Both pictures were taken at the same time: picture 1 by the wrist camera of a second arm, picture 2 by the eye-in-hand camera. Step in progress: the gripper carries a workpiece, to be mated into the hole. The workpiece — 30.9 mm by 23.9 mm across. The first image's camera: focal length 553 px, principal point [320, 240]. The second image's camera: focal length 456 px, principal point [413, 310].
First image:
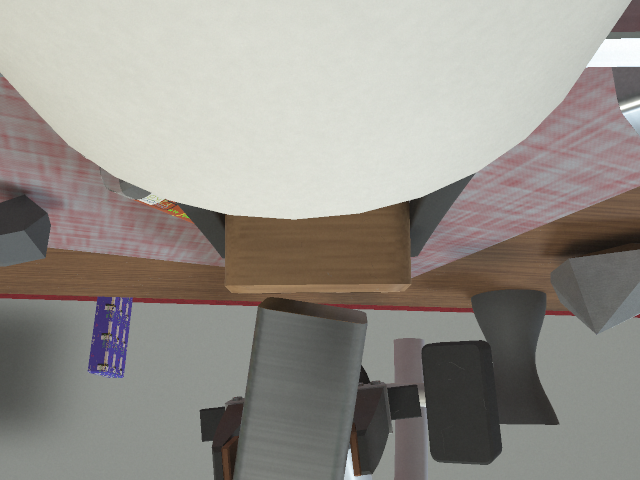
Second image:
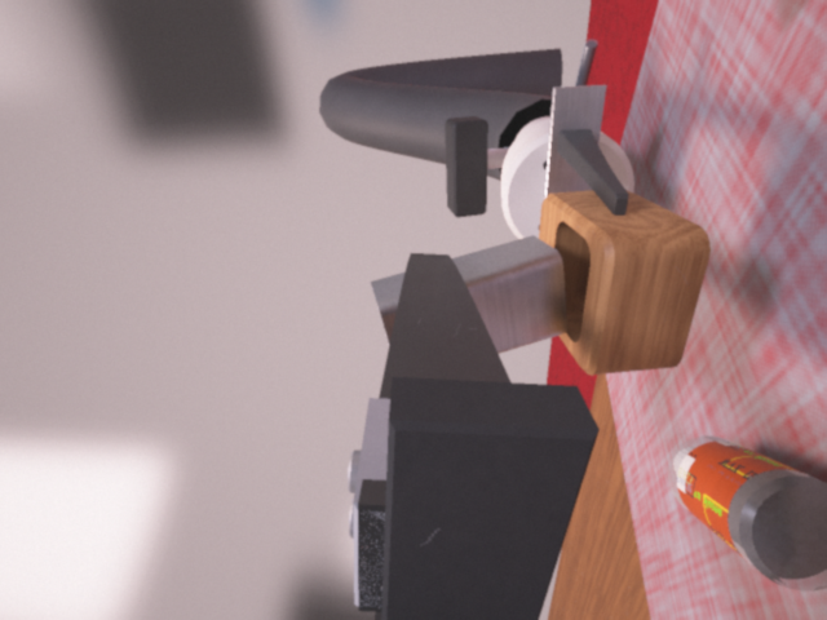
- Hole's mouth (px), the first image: [322, 292]
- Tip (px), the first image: [314, 309]
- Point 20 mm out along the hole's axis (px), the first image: [323, 360]
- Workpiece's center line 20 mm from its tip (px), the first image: [304, 376]
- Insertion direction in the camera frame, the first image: [-0.01, -1.00, 0.10]
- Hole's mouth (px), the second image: [567, 281]
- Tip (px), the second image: [548, 283]
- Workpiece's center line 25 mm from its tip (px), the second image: [480, 304]
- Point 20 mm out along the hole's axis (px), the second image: [508, 286]
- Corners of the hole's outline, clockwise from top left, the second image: [557, 216], [593, 245], [578, 350], [548, 308]
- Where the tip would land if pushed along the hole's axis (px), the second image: [562, 282]
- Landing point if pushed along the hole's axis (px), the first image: [314, 292]
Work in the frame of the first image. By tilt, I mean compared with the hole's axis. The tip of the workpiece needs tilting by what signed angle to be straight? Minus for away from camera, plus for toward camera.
-7.7°
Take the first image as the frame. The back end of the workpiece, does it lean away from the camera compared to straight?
Yes
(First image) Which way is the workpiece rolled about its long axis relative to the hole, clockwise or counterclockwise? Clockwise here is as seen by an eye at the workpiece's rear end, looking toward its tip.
Counterclockwise
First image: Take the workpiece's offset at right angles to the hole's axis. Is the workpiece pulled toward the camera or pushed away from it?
pulled
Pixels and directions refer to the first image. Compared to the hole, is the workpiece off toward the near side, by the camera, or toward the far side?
Toward the near side, 4.1 mm.
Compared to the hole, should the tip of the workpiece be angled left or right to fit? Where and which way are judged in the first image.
Left.
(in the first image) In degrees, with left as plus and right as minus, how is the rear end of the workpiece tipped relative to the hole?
+9.0°
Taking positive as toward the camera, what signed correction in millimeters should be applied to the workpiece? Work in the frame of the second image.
+4.8 mm
